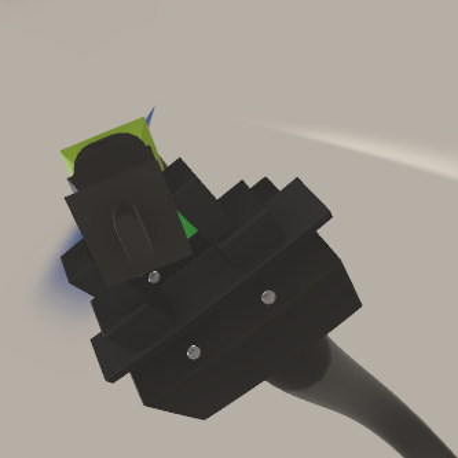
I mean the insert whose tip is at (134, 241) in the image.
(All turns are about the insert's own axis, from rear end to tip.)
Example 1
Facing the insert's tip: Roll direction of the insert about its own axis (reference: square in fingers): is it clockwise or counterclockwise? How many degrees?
19° clockwise
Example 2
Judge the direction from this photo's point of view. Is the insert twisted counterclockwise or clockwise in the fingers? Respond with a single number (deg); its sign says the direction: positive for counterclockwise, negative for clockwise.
-19
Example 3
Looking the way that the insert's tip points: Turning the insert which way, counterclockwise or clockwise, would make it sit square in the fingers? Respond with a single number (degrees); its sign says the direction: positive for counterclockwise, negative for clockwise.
-19
